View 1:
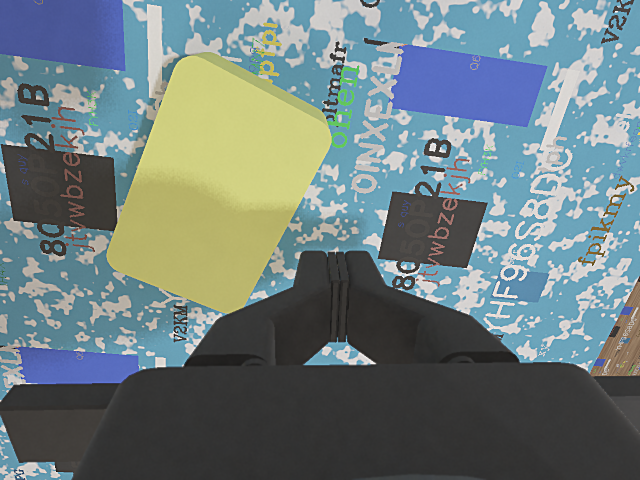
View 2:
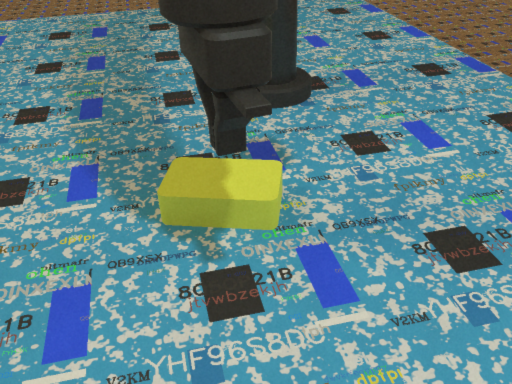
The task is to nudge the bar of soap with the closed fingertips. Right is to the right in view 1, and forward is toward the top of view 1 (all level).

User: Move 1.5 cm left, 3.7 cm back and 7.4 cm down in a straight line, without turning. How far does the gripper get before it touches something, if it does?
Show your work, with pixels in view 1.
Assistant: Path of the gripper's tip: (334, 280) to (289, 267)
Height above the table: 7.3 cm to 0.0 cm
After 7.3 cm, a finger hits the bar of soap at (261, 272).
Answer: About 7.3 cm
